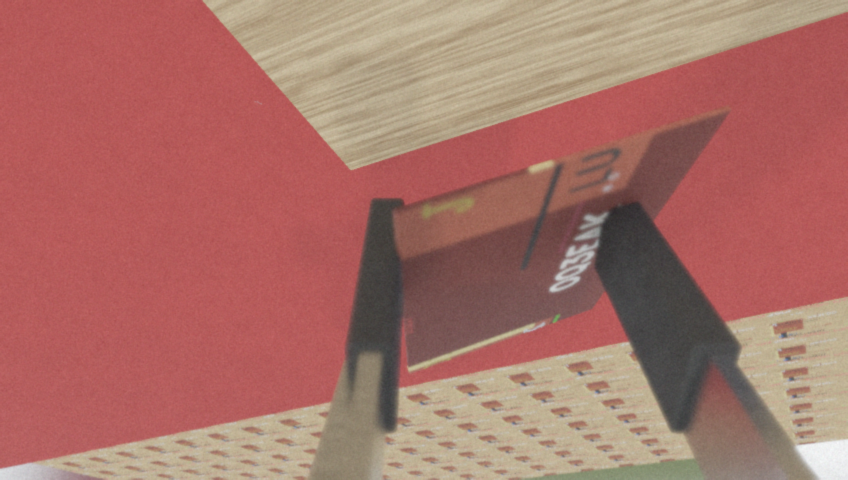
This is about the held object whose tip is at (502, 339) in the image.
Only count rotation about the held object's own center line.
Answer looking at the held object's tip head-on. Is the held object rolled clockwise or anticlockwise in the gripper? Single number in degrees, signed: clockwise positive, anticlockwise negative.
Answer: 20
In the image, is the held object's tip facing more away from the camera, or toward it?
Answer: away
